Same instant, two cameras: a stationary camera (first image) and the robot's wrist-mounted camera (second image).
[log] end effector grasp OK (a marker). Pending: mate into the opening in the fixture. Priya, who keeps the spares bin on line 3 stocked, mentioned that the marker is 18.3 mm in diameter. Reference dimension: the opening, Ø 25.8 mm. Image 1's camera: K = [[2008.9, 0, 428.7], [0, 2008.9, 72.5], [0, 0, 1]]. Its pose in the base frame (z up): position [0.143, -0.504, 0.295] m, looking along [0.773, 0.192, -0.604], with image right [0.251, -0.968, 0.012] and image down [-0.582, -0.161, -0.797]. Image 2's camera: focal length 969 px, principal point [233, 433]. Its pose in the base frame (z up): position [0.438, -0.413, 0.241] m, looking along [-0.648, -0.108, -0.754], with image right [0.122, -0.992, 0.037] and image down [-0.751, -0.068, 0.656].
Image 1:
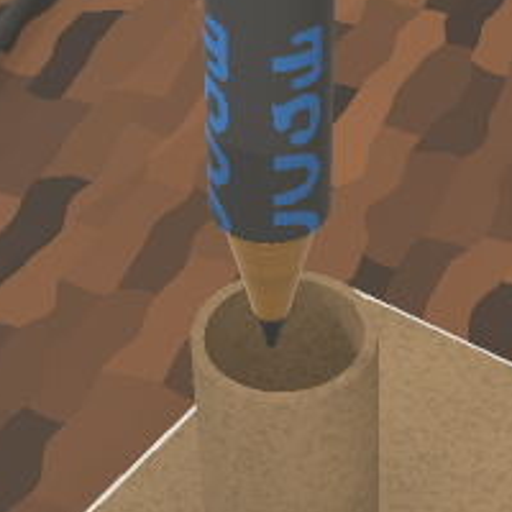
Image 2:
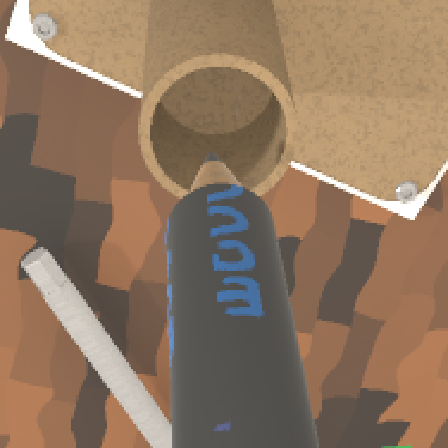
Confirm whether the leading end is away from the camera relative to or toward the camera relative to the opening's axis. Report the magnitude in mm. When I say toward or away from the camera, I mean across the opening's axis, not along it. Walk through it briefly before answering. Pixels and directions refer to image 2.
Image 2: leading end at [211, 156], opening at [218, 135]
Image 1: leading end at [271, 342], opening at [284, 333]
Let g be the gap along the axis, d the offset away from image 2's camera, and s the offset to the right in image 2
s ≈ -1.5 mm
In image 2 it looks 3.8 mm out along the axis: 0.41 g + 0.91 d + 0.01 s = 3.8
In image 1 it looks -1.3 mm out along the axis: 0.71 g - 0.69 d - 0.13 s = -1.3
Solving: g = 1.4 mm, d = 3.6 mm
Answer: 3.6 mm away
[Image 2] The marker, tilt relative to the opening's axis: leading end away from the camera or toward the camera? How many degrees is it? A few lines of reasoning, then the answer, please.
Leading end at [211, 156]
50 mm back along its center line: [228, 303]
If it were straight, that would be at [218, 304]
The difference has a component of 0.4 px toward the camera
At about 5.61 px/mm, that's 0.4 / 5.61 = 0.1 mm
Its back end leans asin(0.1 / 50) = 0° that way
Answer: 0°
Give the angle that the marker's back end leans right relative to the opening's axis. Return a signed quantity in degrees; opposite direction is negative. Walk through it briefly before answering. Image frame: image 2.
Leading end at [211, 156]
50 mm back along its center line: [228, 303]
If it were straight, that would be at [218, 304]
The difference has a component of 10.1 px right
At about 6.64 px/mm, that's 10.1 / 6.64 = 1.5 mm
Its back end leans asin(1.5 / 50) = 2° that way, so its leading end points left
Answer: 2
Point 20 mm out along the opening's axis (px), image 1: [280, 240]
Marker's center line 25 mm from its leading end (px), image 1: [270, 224]
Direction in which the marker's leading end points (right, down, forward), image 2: [-0.07, -0.65, 0.75]
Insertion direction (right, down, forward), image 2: [-0.04, -0.66, 0.75]
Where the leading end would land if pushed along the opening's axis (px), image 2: [211, 153]
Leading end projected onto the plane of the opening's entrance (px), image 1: [271, 348]
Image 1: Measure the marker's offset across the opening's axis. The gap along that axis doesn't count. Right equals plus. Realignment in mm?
2.2 mm
